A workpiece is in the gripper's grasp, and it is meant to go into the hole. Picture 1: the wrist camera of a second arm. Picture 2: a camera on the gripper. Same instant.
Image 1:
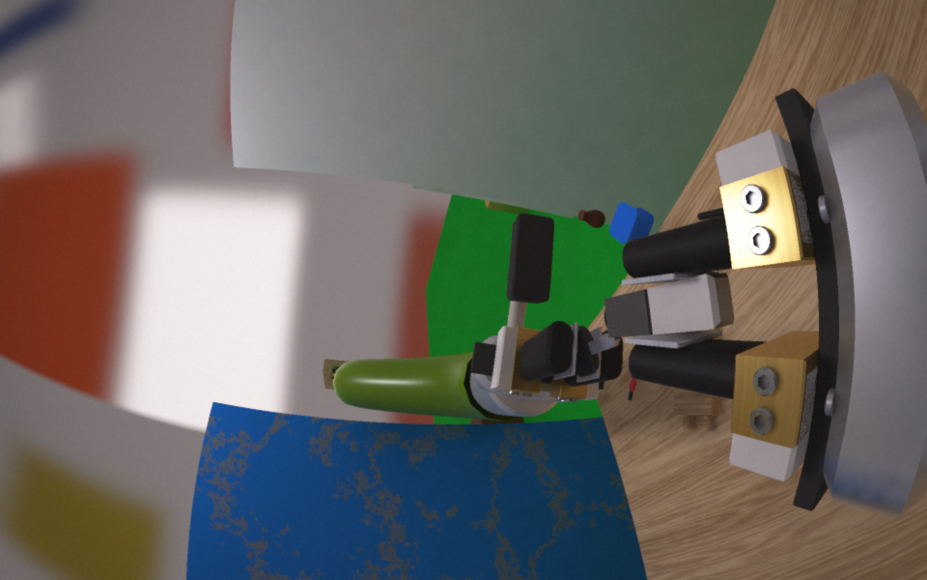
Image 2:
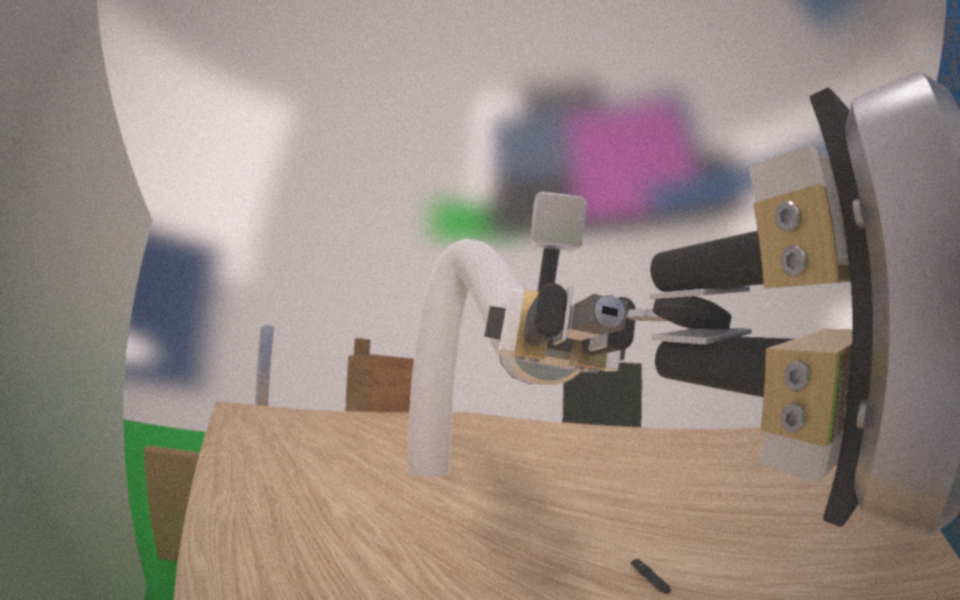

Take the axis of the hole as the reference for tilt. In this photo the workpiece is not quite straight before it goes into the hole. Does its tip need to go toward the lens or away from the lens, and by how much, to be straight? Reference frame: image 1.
Away from the lens, 7°

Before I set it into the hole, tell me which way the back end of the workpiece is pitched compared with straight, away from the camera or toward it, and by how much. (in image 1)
Away from the camera by 7°

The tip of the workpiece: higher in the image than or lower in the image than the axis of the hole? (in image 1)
Lower

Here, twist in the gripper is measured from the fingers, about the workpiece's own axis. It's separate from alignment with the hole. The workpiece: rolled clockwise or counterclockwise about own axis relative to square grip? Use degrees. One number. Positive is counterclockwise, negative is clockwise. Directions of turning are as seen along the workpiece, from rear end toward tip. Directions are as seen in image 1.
-24
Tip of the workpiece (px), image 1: x=616, y=336
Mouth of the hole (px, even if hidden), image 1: x=616, y=317
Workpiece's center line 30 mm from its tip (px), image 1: x=583, y=350
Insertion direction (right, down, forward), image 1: [0.24, -0.16, -0.96]
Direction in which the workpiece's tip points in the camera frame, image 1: [0.11, -0.33, -0.94]
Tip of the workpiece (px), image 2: x=628, y=314
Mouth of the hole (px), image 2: x=609, y=311
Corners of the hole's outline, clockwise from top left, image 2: x=602, y=305, x=618, y=308, x=617, y=317, x=601, y=313
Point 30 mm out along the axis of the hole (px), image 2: x=652, y=294
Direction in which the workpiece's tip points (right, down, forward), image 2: [-0.24, 0.04, 0.97]
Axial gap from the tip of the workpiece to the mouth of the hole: 1.3 mm
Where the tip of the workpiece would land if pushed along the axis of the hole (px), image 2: x=627, y=315
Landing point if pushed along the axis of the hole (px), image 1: x=619, y=336
